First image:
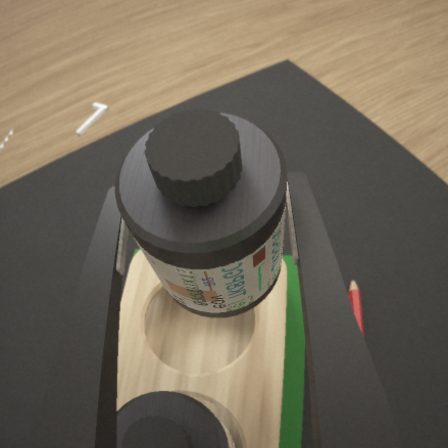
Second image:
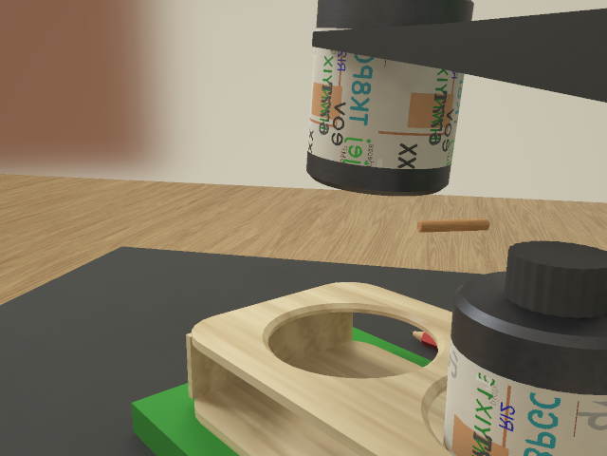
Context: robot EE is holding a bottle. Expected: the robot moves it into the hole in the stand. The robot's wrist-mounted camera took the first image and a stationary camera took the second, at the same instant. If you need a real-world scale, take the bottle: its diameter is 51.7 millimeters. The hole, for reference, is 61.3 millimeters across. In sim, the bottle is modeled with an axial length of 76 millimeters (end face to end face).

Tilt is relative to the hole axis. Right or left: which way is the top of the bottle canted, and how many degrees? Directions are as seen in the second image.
Right, 4 degrees
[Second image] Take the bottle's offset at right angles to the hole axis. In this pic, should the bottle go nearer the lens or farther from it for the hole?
Nearer
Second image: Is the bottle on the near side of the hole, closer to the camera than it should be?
No
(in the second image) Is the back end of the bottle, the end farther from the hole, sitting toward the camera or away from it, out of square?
Toward the camera
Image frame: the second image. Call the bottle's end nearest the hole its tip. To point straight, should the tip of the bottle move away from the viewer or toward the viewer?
toward
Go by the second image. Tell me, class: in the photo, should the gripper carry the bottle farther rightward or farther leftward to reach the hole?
It should carry it farther leftward.
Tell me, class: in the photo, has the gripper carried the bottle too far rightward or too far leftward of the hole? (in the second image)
It has carried it too far rightward.
